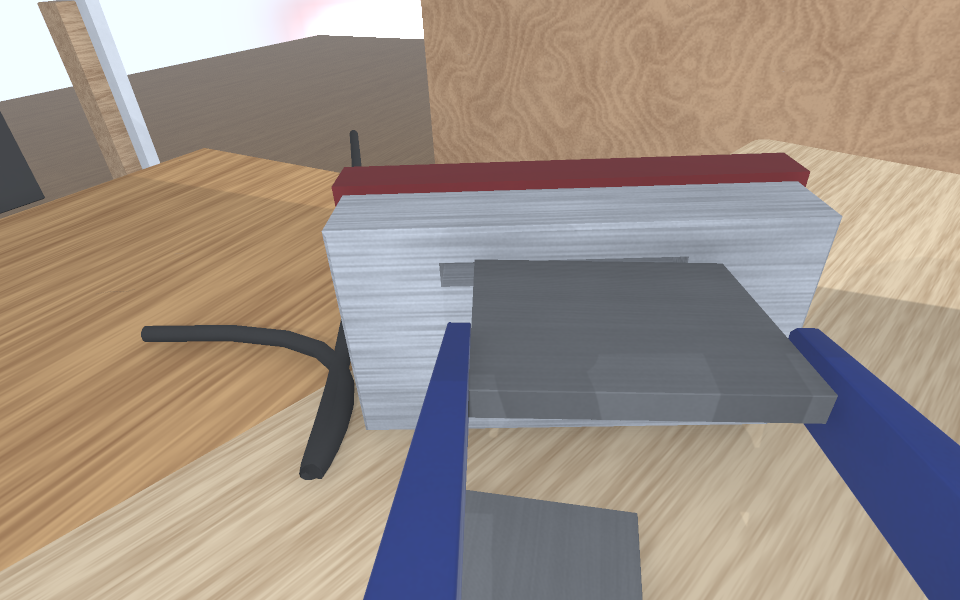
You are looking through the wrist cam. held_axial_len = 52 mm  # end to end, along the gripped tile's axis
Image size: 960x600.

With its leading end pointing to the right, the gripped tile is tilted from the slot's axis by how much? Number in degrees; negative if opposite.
-2
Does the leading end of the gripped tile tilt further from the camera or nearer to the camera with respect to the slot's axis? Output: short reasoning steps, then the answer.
If it were straight, the gripped tile would be seen about 32° from end-on
It's seen about 29° from end-on
Its rear end leans 32 - 29 = 3° nearer to the camera, so its leading end points further from the camera
So: Further
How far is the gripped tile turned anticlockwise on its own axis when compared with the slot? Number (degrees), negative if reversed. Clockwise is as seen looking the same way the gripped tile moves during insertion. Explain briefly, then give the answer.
Across its leading end, its midline runs from (474, 270) to (719, 274)
Matched to the slot, that would run from (474, 275) to (720, 268)
So it's rolled about 3° clockwise
So: -3
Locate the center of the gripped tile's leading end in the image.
(596, 272)
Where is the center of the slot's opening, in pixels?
(562, 272)
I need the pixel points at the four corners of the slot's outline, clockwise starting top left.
(439, 263), (689, 256), (684, 280), (441, 286)
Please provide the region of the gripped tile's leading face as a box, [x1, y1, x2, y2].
[474, 259, 722, 284]
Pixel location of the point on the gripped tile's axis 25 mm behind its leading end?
(617, 324)
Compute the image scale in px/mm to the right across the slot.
3.9
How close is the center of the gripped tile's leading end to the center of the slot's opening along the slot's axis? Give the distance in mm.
1.4 mm
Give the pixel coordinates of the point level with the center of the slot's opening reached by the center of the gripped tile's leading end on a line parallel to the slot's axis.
(595, 269)
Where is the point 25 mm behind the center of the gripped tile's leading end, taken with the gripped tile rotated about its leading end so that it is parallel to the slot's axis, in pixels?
(615, 331)
